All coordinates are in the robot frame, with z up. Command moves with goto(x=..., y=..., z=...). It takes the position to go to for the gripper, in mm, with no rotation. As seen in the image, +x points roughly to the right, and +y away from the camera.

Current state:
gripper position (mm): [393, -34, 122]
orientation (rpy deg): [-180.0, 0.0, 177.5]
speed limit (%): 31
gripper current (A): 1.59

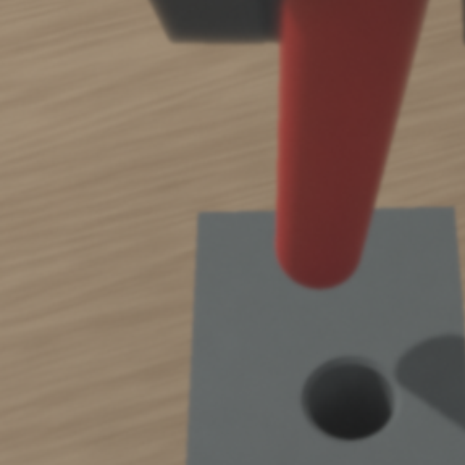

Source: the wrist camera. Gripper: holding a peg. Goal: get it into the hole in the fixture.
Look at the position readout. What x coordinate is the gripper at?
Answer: 393
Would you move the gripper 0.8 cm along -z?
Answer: goto(x=393, y=-34, z=114)
